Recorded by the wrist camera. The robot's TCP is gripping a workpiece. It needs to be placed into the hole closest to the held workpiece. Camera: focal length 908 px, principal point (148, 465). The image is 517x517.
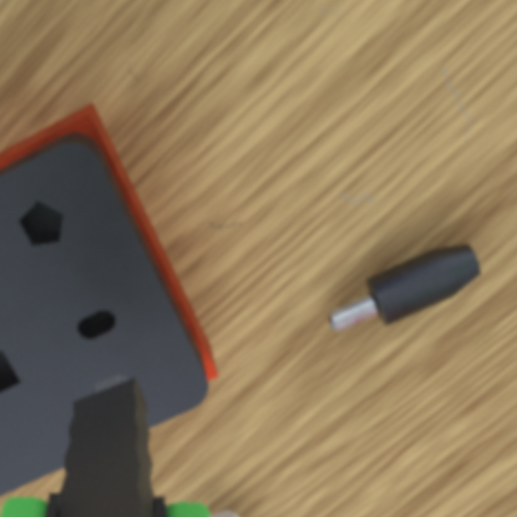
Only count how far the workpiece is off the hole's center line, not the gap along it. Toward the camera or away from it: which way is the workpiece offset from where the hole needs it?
Away
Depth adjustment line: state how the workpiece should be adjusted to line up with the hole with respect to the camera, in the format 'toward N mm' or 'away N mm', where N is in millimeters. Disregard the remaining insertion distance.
toward 5.5 mm
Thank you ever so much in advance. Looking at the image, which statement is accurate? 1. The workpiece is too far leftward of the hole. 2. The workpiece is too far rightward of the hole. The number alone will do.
2
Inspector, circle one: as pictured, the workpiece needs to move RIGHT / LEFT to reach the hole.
Left
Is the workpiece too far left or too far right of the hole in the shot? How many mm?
Right, 3.3 mm
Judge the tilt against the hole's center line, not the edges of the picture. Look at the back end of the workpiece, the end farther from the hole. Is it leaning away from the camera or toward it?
Toward it
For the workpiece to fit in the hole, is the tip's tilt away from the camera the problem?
Yes
